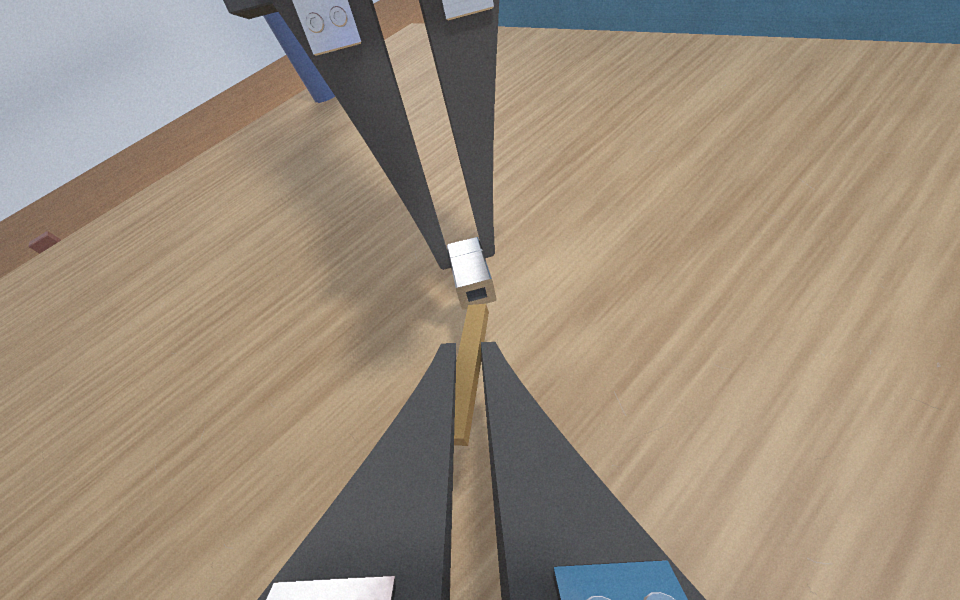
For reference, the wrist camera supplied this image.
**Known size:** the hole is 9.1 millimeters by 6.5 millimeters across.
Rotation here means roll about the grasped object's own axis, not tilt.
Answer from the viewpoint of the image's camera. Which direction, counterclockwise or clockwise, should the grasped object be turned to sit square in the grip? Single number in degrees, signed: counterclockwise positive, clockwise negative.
-15
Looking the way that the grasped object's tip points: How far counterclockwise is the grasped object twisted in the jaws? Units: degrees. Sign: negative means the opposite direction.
15
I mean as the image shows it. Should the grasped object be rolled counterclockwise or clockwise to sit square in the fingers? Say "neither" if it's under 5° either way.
Clockwise
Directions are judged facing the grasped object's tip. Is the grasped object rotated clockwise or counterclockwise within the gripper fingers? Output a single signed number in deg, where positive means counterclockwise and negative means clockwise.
-15
